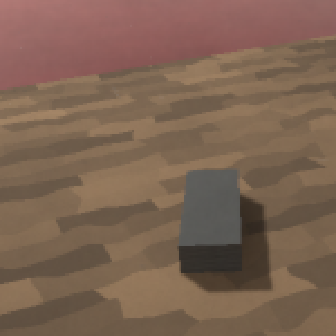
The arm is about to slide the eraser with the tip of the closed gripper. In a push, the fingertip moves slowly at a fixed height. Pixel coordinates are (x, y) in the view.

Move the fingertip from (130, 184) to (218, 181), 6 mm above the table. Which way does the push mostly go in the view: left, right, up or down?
right

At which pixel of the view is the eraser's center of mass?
(212, 216)

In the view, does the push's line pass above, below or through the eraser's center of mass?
Above it

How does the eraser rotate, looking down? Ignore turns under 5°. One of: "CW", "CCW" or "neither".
CW
